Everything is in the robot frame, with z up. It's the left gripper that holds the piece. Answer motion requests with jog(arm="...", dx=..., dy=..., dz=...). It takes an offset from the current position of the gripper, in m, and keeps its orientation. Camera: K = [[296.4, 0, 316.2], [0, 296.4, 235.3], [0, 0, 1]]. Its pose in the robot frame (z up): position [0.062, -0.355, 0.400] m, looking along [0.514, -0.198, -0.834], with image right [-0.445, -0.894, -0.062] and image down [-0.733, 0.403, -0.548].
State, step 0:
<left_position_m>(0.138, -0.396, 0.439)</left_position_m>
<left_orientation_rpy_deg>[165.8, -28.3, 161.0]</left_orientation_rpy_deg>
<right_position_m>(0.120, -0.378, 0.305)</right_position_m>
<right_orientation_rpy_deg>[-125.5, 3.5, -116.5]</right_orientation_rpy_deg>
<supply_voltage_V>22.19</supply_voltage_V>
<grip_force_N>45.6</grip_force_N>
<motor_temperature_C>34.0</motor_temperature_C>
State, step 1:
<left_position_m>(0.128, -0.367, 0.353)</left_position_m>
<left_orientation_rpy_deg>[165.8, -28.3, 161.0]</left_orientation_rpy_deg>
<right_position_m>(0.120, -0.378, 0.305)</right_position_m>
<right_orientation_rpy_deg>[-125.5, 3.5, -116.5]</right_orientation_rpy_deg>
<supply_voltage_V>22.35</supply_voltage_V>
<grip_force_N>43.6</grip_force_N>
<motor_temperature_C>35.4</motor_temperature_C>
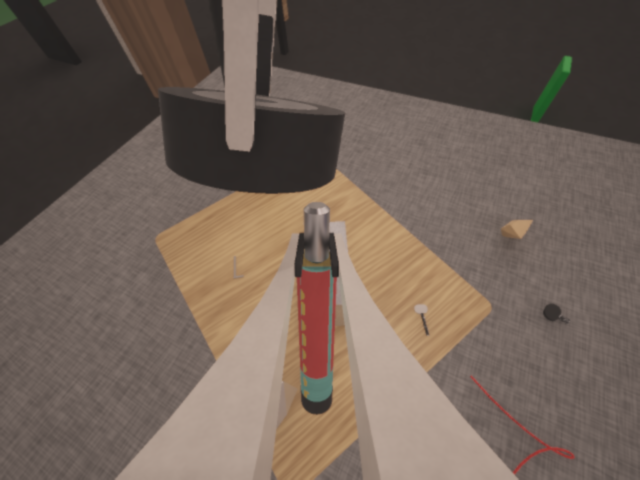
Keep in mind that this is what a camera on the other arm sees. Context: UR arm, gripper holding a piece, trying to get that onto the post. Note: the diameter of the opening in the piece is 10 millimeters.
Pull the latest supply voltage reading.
22.35 V
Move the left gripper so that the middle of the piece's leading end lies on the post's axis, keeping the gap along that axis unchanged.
jog(arm="left", dx=0.004, dy=-0.020, dz=-0.008)
